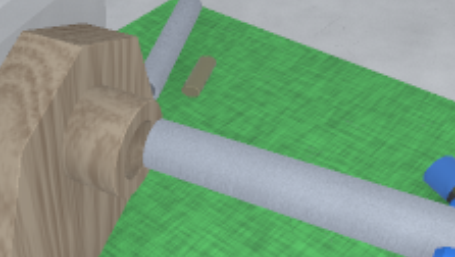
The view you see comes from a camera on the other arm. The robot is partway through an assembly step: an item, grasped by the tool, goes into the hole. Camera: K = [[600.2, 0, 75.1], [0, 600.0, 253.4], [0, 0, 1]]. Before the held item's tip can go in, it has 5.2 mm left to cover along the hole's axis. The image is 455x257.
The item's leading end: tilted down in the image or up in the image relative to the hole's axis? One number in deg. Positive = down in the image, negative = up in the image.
0.0
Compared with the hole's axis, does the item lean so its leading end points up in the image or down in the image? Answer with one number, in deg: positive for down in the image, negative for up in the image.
0.0
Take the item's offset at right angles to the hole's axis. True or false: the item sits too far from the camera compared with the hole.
False
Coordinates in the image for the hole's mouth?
(139, 150)
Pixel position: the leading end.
(154, 143)
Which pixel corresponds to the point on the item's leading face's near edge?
(146, 140)
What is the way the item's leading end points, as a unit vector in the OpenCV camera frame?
[-0.84, -0.36, 0.39]
